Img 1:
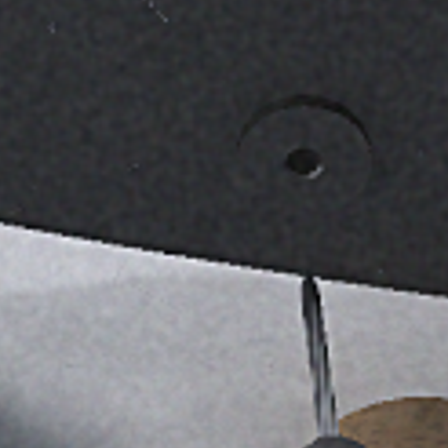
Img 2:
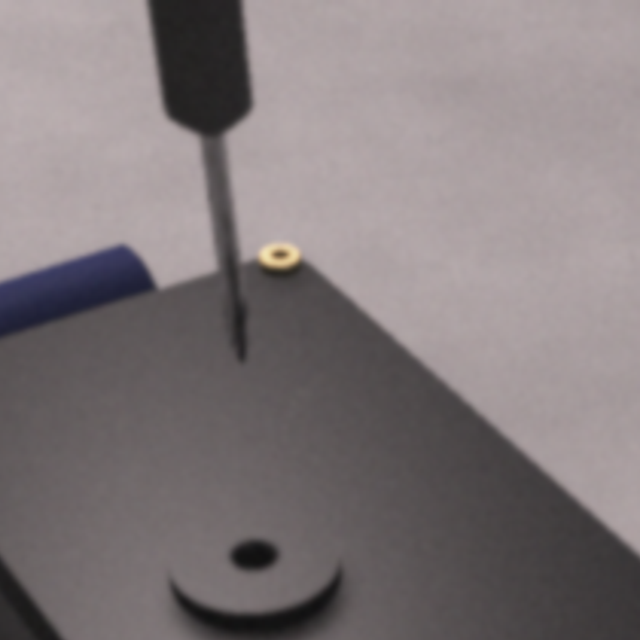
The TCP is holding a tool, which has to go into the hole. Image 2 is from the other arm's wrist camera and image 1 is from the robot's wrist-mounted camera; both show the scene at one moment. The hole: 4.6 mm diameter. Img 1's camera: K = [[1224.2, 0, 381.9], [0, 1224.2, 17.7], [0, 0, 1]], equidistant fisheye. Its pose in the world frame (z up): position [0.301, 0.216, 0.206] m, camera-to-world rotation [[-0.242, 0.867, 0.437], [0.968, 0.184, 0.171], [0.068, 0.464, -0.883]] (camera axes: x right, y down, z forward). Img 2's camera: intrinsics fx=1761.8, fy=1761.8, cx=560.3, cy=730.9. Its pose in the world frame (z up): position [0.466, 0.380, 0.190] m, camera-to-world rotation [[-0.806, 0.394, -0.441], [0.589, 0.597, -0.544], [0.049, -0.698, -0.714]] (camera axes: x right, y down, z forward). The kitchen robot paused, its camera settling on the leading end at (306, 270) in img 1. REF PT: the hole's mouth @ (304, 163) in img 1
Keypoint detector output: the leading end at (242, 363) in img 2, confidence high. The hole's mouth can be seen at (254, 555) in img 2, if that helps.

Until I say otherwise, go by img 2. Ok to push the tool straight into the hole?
No. Swing the tool's rear end 7 degrees away from the camera, pivoting on its leading end. Then guide it straight in.
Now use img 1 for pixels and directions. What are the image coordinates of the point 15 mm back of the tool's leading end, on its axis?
(318, 358)
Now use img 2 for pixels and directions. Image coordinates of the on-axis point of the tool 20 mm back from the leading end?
(220, 199)
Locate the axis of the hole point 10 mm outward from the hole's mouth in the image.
(247, 484)
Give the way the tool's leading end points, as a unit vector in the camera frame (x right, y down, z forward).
[-0.04, 0.61, 0.79]
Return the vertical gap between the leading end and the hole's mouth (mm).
25.3
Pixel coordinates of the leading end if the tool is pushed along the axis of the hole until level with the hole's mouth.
(260, 551)
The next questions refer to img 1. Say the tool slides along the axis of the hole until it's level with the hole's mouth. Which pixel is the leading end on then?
(303, 158)
